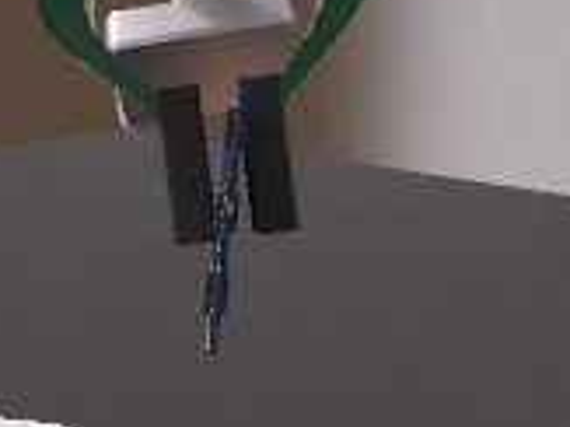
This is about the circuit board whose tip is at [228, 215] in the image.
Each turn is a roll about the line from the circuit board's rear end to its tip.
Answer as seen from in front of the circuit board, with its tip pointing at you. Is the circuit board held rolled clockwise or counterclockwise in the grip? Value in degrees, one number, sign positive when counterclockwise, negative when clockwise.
-15
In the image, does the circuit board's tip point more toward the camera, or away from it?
Toward
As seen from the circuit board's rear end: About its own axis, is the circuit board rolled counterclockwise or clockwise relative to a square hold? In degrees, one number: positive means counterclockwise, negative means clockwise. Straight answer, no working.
15
